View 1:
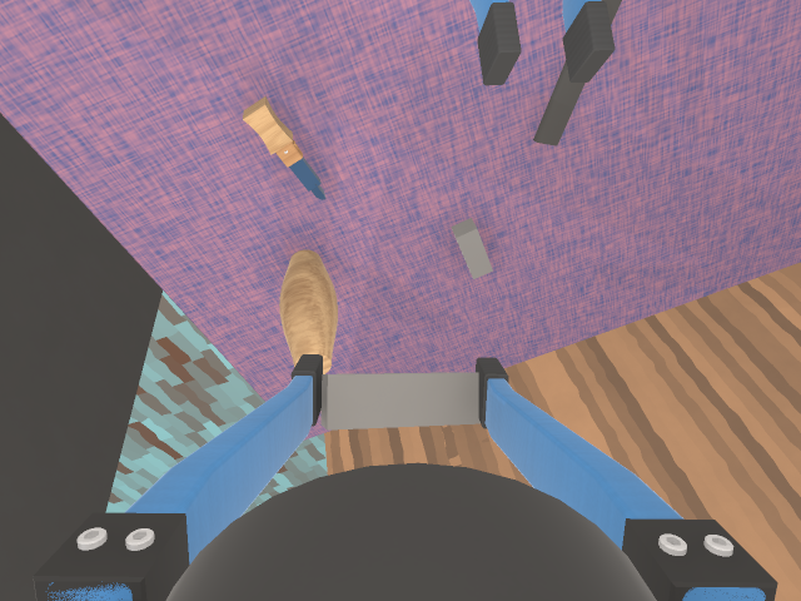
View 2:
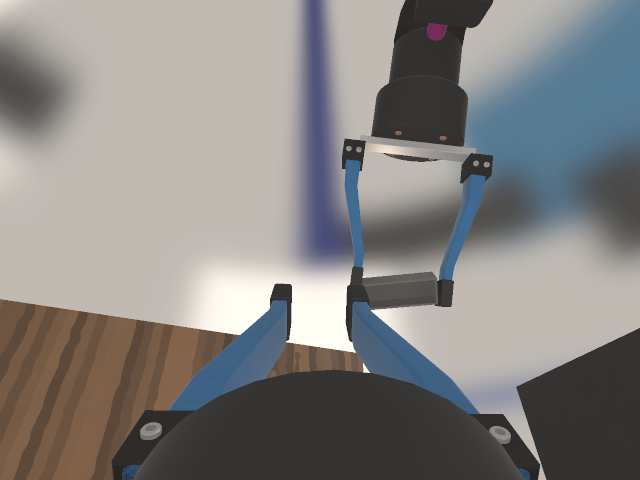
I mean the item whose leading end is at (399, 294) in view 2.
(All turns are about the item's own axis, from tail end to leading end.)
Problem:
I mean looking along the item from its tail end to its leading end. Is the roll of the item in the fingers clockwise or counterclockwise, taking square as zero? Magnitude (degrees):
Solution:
Clockwise, 14°

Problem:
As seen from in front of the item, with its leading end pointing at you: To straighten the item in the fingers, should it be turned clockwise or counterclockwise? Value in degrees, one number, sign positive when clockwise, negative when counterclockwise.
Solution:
14

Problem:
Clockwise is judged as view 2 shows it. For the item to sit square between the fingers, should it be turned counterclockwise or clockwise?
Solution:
Clockwise
